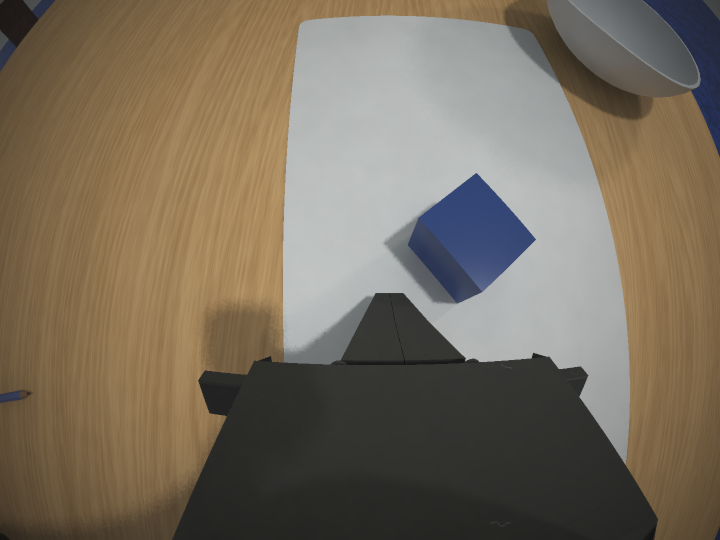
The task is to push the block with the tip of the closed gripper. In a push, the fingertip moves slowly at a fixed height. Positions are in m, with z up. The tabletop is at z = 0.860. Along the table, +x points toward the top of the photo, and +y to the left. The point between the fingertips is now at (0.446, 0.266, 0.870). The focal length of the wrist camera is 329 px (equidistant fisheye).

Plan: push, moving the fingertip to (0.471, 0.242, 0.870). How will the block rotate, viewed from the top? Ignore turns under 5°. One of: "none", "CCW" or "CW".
CW
